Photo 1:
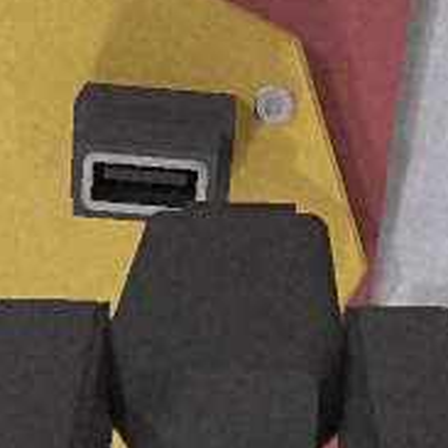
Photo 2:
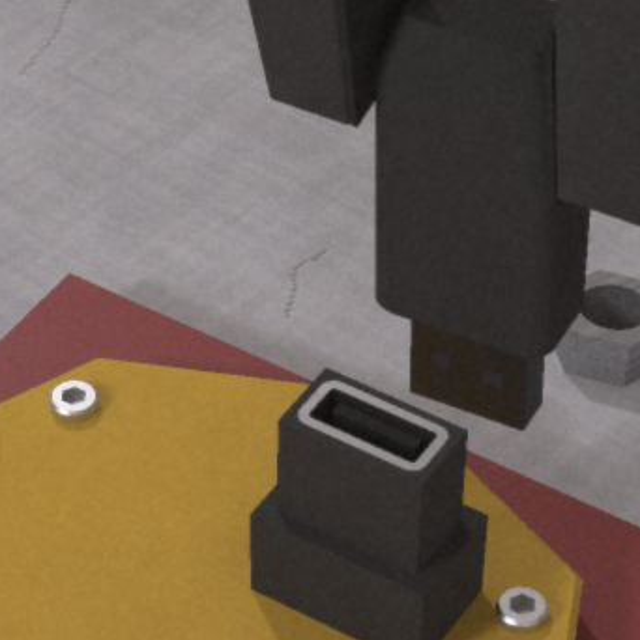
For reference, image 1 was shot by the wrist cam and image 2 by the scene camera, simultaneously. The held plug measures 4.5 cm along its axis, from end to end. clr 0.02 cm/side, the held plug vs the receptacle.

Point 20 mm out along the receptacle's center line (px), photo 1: [128, 242]

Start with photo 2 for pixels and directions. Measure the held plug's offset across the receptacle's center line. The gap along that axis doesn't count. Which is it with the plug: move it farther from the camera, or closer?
Move it farther from the camera, 5.4 mm.

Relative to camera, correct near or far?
Far
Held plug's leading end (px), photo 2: [475, 398]
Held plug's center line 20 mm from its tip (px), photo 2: [481, 238]
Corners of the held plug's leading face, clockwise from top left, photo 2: [429, 364], [543, 404], [523, 433], [408, 393]
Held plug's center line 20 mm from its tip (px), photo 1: [233, 288]
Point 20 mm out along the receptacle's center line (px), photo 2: [378, 275]
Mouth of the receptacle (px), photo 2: [372, 425]
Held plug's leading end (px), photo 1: [239, 221]

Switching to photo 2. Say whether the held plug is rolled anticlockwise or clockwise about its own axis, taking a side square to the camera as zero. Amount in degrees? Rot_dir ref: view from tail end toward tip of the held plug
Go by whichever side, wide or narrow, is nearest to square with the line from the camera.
Clockwise, 24.3°
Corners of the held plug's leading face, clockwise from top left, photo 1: [184, 199], [296, 202], [294, 242], [184, 239]
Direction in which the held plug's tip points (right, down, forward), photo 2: [0.02, 0.71, 0.71]

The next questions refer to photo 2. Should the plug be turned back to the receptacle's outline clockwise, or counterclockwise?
clockwise

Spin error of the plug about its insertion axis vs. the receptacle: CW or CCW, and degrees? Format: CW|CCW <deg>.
CCW 4.0

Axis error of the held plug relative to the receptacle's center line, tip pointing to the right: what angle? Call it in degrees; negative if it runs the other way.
1.7
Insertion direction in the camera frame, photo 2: [0.00, 0.69, 0.72]

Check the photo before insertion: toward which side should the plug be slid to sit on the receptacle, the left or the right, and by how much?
The left, 9.8 mm
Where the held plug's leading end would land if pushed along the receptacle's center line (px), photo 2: [470, 470]
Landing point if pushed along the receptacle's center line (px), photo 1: [239, 194]
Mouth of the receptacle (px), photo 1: [144, 185]
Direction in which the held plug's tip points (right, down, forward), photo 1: [0.07, -0.30, 0.95]
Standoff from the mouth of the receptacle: 9.8 mm

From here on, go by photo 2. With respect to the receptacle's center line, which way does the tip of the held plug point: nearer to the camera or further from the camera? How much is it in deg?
Nearer, 1.1°

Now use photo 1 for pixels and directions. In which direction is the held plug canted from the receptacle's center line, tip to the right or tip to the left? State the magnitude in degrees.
Right, 2.0°

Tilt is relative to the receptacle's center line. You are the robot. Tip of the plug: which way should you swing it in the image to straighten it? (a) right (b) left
b
